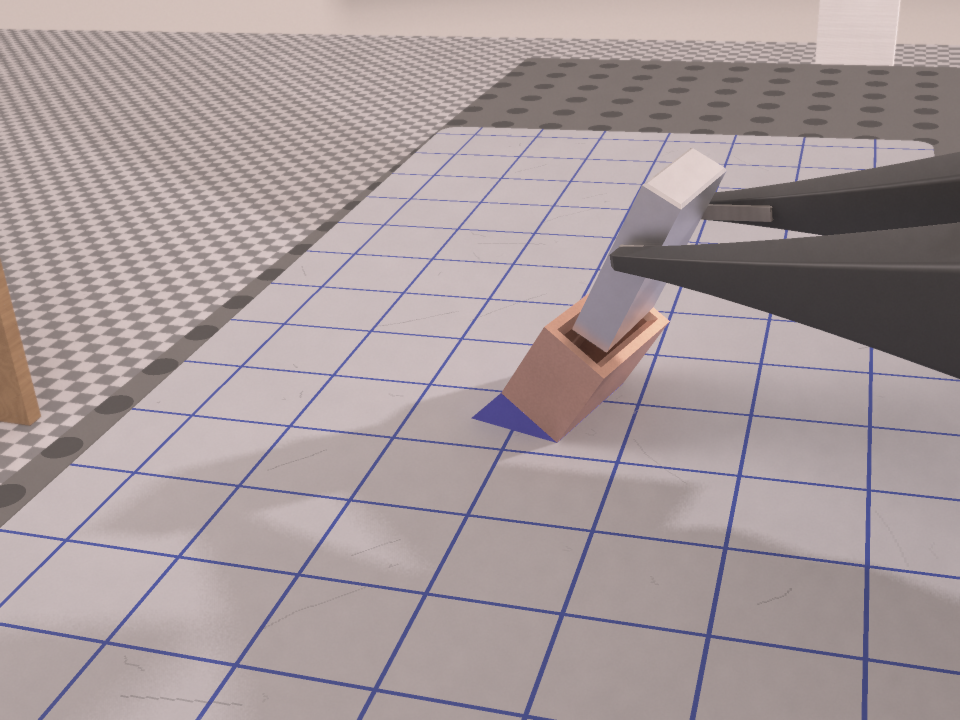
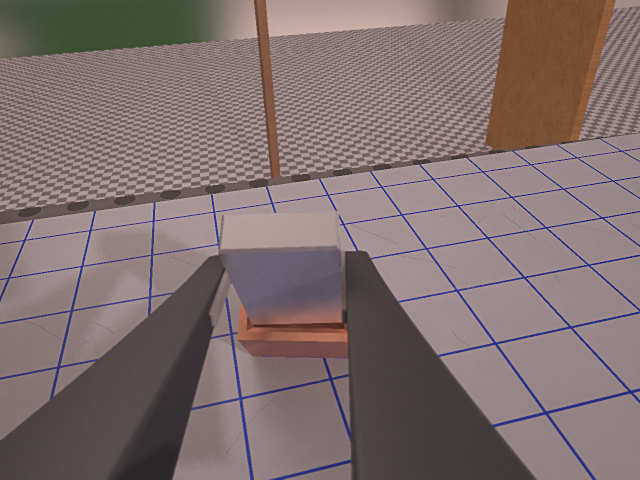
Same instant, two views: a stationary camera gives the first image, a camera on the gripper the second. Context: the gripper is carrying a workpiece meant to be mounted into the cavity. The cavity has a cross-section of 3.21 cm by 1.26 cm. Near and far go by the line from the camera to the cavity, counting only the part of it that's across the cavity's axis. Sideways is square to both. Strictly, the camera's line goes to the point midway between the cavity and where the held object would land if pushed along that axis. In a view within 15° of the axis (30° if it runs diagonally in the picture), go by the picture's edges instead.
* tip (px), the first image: (612, 320)
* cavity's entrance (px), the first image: (609, 323)
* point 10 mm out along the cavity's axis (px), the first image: (625, 301)
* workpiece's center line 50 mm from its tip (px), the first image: (683, 182)
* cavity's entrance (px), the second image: (298, 309)
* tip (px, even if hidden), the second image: (298, 308)
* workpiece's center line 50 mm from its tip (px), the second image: (280, 235)
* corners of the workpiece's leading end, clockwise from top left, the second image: (256, 295), (340, 293), (341, 321), (255, 323)
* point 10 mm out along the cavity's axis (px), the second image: (295, 300)
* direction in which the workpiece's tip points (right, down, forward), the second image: [0.06, 0.50, 0.86]
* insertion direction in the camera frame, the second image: [0.06, 0.40, 0.92]
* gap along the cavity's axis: 1.8 mm
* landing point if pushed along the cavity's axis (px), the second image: (298, 309)
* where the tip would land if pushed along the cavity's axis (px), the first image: (609, 324)
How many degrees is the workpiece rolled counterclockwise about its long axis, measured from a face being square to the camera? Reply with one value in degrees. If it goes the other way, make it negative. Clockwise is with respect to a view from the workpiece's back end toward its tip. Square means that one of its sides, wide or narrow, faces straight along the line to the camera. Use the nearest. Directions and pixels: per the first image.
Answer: -11.9
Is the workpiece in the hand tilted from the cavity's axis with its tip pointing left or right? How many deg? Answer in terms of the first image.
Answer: right, 6.6 degrees
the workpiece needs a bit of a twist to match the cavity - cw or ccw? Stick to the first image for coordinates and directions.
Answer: cw
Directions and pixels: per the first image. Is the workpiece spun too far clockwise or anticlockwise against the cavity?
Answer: anticlockwise
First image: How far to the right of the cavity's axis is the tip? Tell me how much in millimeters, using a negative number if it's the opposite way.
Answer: 0.2
